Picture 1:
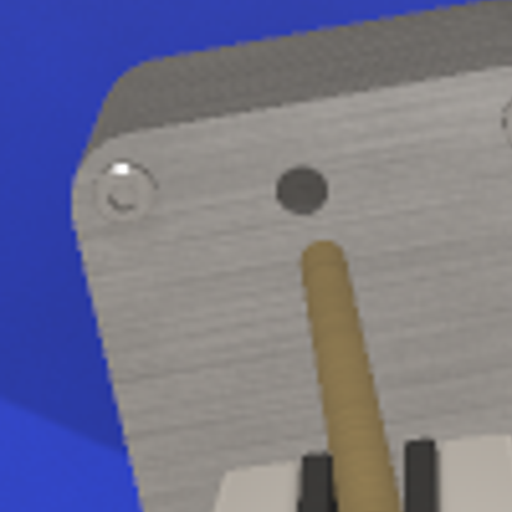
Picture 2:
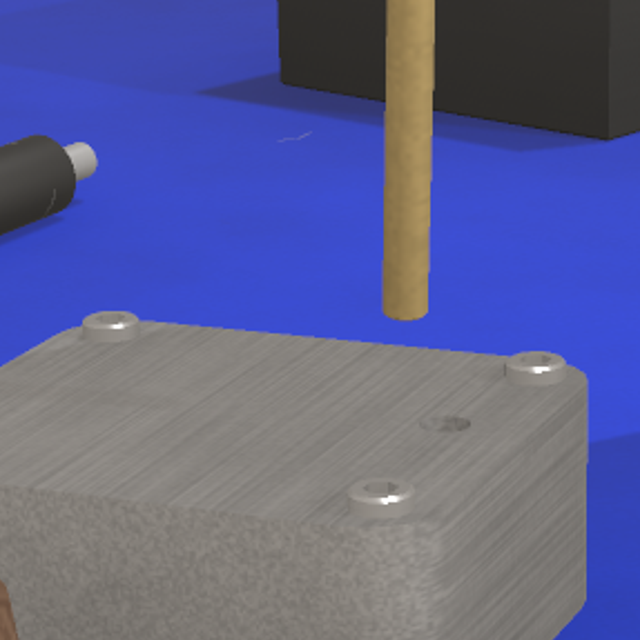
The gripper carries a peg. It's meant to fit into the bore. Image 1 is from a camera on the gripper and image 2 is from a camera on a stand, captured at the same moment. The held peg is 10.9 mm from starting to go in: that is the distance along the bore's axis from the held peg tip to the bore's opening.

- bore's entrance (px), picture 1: [302, 191]

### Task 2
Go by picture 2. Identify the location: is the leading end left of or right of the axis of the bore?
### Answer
left

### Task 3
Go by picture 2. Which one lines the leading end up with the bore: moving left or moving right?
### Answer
right
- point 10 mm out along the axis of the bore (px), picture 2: [443, 320]
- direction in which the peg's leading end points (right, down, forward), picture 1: [-0.08, -0.17, 0.98]
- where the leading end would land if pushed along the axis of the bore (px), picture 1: [327, 217]
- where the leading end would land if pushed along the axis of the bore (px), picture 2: [407, 426]
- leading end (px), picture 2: [404, 312]
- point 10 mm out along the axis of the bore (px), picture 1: [297, 230]

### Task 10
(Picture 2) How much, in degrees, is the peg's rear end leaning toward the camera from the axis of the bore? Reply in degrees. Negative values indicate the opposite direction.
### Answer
7

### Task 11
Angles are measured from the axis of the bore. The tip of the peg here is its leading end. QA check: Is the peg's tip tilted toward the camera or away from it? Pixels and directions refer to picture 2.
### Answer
The tip is tilted 7° away from the camera.

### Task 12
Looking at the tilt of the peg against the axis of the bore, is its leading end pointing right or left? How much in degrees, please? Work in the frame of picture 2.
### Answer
left, 2°

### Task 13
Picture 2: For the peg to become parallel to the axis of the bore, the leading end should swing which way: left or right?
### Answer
right
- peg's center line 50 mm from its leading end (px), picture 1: [362, 467]
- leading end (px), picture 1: [323, 262]
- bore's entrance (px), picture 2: [444, 424]

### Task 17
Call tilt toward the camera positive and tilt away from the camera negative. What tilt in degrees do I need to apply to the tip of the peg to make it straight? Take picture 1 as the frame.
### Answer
+6°

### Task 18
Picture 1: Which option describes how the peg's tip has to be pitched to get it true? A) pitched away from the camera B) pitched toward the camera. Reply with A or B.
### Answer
B
